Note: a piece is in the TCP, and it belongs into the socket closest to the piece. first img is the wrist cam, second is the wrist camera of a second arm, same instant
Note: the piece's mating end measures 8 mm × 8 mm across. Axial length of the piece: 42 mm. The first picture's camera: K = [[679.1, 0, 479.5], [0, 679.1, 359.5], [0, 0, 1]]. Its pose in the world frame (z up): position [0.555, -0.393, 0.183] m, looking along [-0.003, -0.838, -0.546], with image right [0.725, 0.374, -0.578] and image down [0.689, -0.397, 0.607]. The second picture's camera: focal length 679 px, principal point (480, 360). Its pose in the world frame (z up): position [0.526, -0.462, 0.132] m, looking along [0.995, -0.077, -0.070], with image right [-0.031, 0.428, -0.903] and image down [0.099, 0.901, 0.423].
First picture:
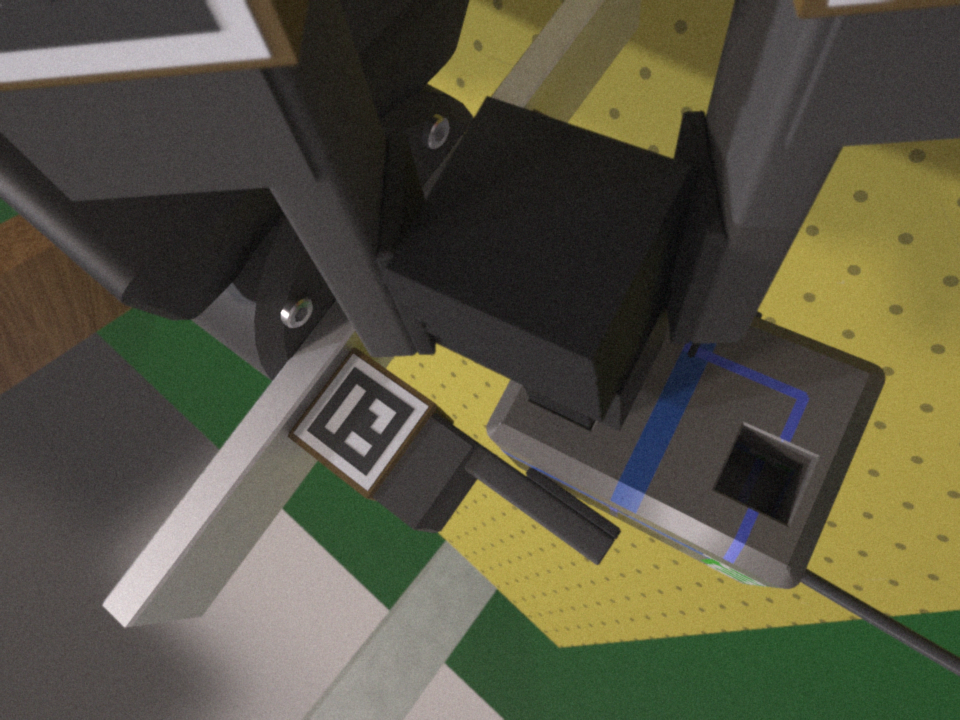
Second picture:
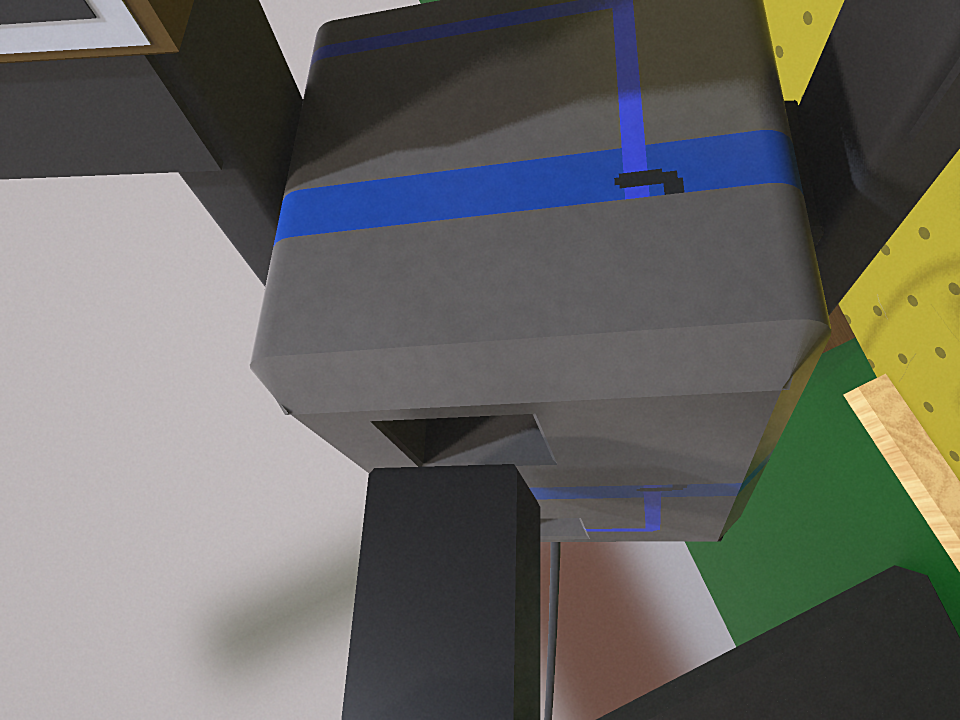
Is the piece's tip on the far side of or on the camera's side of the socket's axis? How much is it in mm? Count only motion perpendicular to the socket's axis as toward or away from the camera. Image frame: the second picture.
far side, 0.5 mm
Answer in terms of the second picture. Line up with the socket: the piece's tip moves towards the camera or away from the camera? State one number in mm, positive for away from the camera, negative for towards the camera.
-0.5
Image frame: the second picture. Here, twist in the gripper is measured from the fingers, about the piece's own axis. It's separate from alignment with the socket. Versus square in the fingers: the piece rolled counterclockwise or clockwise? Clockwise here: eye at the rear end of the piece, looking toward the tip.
clockwise
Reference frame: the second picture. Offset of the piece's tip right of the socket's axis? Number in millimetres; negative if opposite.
-0.5
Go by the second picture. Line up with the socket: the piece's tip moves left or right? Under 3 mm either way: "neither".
neither
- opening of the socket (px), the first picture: (575, 384)
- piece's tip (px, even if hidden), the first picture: (574, 385)
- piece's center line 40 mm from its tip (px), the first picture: (538, 232)
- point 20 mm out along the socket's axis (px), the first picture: (563, 332)
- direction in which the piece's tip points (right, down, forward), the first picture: [0.19, 0.29, 0.94]
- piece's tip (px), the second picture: (460, 485)
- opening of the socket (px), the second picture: (470, 444)
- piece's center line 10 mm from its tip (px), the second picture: (450, 677)
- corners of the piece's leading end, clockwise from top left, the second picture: (374, 468), (514, 463), (536, 500), (417, 502)
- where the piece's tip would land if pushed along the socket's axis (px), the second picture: (462, 446)
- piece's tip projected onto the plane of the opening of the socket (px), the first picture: (575, 389)
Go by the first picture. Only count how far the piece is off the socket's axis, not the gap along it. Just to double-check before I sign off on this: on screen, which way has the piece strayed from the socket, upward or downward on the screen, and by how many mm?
Downward, 0.7 mm
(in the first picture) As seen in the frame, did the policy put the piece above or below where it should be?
Below
